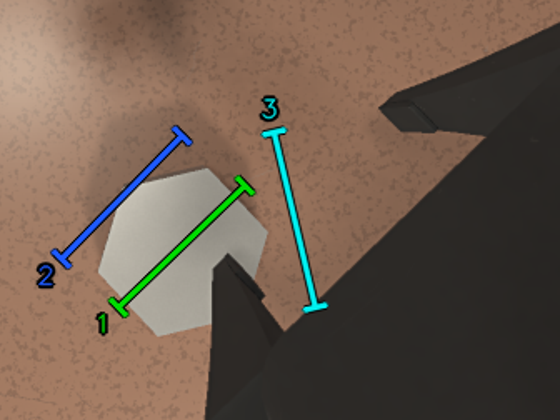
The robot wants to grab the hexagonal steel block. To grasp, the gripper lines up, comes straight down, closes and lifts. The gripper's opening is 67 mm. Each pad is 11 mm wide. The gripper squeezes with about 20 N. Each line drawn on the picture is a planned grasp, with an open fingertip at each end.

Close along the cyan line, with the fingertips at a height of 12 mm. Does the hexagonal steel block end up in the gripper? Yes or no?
No
